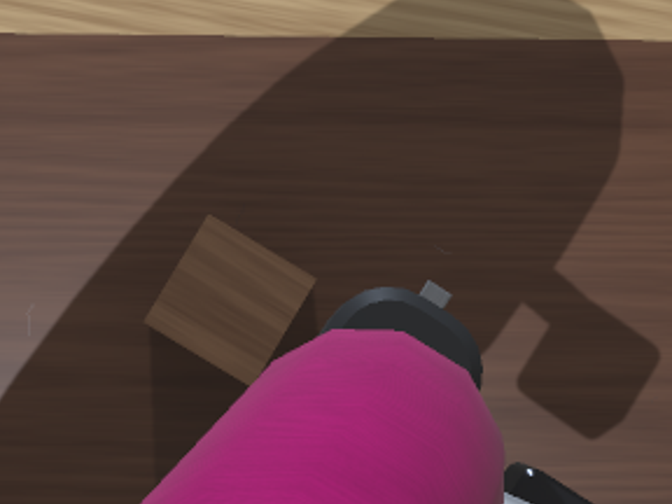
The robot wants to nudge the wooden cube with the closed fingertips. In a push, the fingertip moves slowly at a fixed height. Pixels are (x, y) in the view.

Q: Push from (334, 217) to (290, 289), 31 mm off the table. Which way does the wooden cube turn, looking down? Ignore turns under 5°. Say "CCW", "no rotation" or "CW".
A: CW
